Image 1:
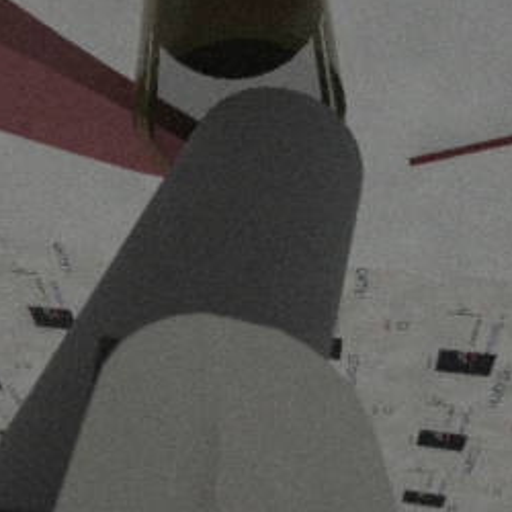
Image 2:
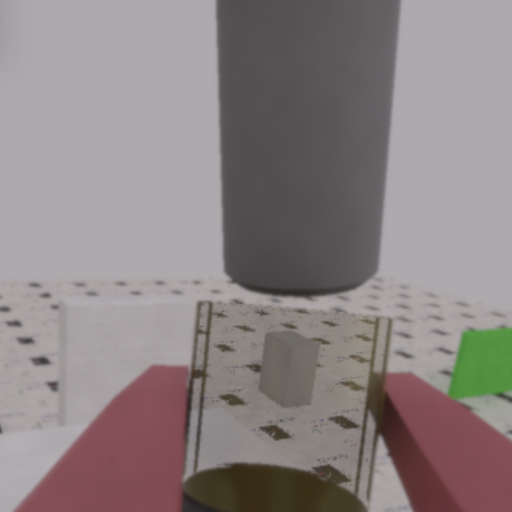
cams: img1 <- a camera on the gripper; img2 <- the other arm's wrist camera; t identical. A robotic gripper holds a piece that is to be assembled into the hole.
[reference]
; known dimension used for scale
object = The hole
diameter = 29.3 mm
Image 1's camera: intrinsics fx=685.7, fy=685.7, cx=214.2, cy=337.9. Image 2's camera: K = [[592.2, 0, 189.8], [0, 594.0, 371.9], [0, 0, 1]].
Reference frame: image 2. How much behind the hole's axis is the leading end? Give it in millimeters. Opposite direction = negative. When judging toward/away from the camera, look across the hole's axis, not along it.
7
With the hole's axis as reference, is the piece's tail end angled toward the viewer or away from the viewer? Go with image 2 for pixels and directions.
Toward
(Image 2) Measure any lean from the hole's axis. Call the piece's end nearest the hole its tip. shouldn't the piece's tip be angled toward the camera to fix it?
yes
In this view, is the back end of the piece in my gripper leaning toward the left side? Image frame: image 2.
Yes
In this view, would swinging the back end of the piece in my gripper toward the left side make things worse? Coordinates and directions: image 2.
Yes
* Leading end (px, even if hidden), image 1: (275, 168)
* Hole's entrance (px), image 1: (238, 122)
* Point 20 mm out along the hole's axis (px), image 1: (241, 215)
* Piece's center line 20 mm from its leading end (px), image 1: (248, 237)
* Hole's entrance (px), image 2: (292, 309)
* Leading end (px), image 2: (299, 277)
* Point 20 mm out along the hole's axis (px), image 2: (305, 192)
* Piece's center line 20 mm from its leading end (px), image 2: (302, 163)
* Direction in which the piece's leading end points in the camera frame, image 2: [0.05, 0.91, 0.42]
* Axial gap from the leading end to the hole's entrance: 6 mm
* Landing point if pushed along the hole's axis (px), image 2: (295, 310)
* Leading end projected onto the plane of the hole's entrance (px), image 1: (273, 142)
